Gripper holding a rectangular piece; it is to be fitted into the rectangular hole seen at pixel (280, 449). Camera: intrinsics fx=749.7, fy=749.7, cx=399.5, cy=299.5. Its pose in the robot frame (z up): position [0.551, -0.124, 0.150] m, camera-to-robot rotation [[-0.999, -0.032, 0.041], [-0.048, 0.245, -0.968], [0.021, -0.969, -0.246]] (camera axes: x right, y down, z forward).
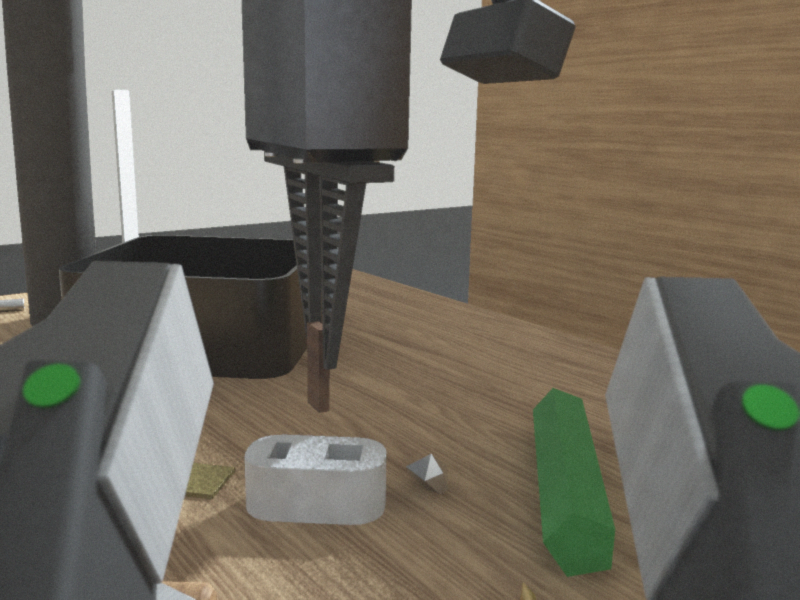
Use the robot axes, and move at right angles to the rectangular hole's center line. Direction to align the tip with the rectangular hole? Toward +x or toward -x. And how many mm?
+x, 11 mm
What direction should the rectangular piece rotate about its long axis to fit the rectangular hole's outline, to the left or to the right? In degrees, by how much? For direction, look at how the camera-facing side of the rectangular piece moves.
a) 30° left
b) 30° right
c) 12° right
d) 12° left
a
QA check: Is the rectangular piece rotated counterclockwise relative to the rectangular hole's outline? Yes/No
Yes
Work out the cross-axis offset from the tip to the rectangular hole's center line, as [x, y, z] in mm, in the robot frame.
[10.5, 27.0, 0.0]
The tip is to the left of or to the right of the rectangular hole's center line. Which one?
right
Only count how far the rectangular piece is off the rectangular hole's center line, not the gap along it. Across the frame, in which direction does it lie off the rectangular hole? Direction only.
right
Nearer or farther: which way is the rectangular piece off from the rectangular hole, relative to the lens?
Farther
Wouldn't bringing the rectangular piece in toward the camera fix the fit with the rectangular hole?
Yes
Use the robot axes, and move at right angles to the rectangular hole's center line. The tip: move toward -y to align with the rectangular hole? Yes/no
no
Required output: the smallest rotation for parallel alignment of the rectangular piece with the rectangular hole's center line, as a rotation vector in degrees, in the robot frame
[-2, 0, 0]
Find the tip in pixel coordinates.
(318,406)
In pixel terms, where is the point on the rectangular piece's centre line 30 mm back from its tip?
(318,337)
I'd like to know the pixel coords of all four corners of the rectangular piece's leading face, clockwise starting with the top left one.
(307,402), (318,401), (329,411), (318,413)
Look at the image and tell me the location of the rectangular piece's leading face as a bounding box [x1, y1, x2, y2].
[307, 401, 329, 413]
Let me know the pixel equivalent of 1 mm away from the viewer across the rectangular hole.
1.1
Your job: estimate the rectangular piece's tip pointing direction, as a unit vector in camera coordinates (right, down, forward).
[-0.02, 0.98, 0.22]
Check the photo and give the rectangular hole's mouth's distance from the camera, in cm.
29.8 cm
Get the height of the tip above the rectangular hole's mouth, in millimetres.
7 mm
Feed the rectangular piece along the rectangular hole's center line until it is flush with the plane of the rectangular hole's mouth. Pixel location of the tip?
(318,422)
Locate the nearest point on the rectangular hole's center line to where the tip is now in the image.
(280,432)
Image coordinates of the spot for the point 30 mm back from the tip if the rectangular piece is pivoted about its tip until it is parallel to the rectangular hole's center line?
(317,338)
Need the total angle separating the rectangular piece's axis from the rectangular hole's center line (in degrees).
2°
